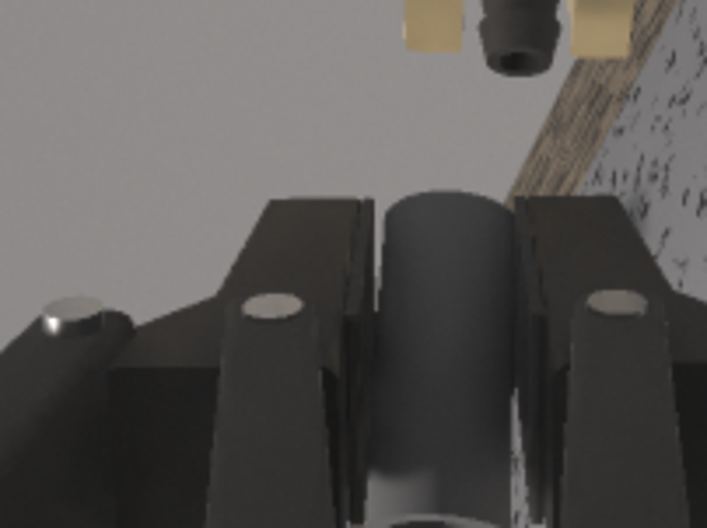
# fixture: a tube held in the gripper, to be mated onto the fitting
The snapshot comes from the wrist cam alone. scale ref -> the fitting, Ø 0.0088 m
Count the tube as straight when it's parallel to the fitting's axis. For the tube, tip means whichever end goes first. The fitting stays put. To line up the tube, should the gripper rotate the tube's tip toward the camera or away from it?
Rotate the tip 4° toward the camera.

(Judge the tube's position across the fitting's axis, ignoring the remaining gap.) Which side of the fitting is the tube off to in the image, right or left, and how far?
Left, 6.4 mm

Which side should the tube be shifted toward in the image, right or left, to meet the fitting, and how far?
Right, 6.4 mm
